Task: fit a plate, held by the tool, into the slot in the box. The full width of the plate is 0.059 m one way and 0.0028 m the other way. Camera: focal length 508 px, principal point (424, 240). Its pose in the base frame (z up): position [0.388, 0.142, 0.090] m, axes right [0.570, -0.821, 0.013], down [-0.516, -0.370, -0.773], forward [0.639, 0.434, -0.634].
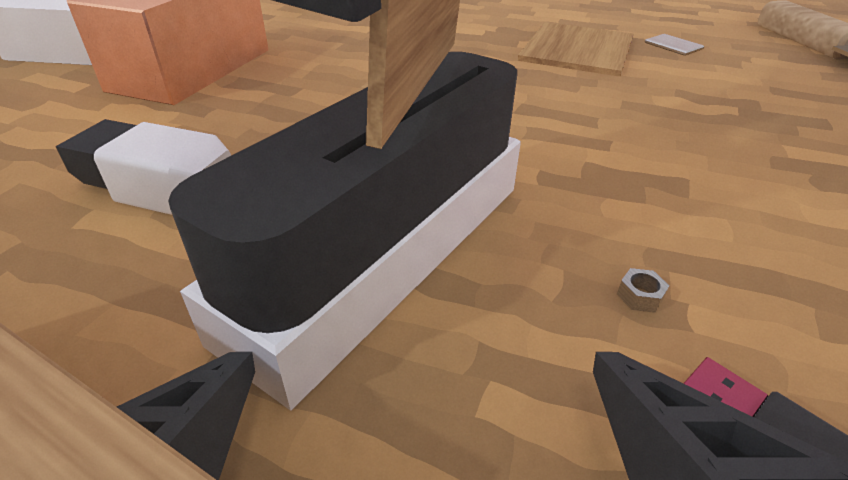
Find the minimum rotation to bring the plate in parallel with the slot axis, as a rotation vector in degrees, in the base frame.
[-5, -2, 0]
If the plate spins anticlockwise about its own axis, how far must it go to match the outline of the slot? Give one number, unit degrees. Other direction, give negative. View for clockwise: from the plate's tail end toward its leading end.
-19
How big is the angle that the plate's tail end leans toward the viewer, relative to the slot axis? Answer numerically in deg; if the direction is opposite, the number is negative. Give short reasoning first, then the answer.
Leading end at (418, 85)
10 mm back along its center line: (423, 39)
If it were straight, that would be at (419, 39)
The difference has a component of 0.3 px toward the viewer
At about 1.58 px/mm, that's 0.3 / 1.58 = 0.2 mm
Its tail end leans asin(0.2 / 10) = 1° that way, so its leading end points away from the viewer
So: +1
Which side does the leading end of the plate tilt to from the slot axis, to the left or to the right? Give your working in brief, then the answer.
Leading end at (418, 85)
10 mm back along its center line: (423, 39)
If it were straight, that would be at (419, 39)
The difference has a component of 4.1 px to the right
At about 4.8 px/mm, that's 4.1 / 4.8 = 0.9 mm
Its tail end leans asin(0.9 / 10) = 5° that way, so its leading end points to the left
So: left
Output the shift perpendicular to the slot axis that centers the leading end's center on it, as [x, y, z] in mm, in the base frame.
[0.0, 0.0, 0.0]
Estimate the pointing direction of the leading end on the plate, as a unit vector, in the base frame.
[-0.04, 0.08, -1.00]
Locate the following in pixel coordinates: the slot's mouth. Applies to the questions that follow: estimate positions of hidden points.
(418, 105)
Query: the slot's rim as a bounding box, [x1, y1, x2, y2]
[321, 65, 489, 163]
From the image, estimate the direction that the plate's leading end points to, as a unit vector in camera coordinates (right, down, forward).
[-0.10, 0.76, 0.64]
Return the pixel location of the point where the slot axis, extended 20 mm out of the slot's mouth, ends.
(419, 12)
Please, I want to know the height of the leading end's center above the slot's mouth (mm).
4.8 mm
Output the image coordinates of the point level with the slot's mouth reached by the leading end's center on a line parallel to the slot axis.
(418, 105)
